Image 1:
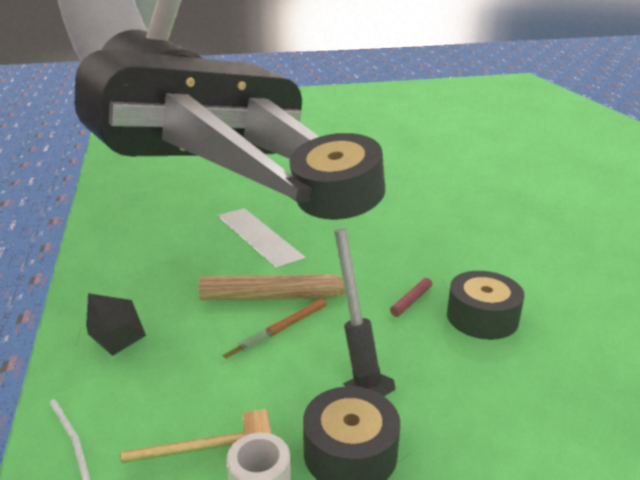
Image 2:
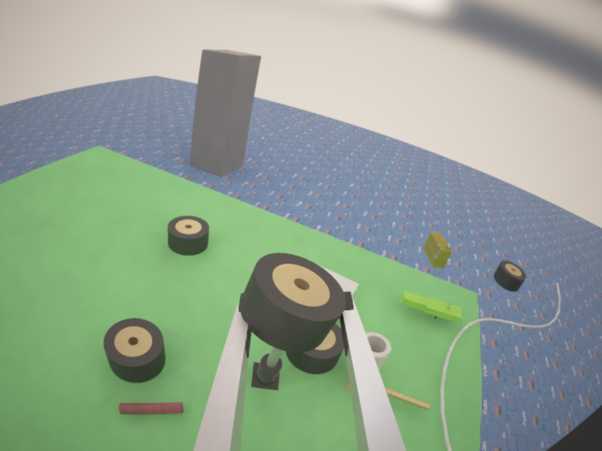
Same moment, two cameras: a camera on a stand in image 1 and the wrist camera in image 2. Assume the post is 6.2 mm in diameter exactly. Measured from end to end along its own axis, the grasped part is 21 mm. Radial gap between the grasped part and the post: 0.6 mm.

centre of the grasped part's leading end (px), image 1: (340, 194)
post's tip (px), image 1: (340, 229)
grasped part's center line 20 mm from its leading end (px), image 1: (335, 157)
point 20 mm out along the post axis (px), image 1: (332, 189)
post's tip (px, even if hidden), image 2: (283, 335)
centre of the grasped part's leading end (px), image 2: (283, 317)
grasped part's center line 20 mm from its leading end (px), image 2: (300, 285)
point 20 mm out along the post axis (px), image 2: (290, 318)
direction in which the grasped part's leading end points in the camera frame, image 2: [-0.40, 0.81, 0.43]
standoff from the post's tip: 17.1 mm
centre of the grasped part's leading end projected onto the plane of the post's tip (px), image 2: (278, 330)
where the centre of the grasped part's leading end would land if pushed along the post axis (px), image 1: (346, 228)
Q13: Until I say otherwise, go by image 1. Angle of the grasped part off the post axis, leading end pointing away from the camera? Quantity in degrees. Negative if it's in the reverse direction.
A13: 24
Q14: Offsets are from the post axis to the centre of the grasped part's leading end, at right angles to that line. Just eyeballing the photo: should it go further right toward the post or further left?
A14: It should go further left.
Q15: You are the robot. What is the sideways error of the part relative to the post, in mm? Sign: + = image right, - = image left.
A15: +3.3 mm
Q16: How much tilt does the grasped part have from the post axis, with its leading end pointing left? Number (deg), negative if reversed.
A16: 2
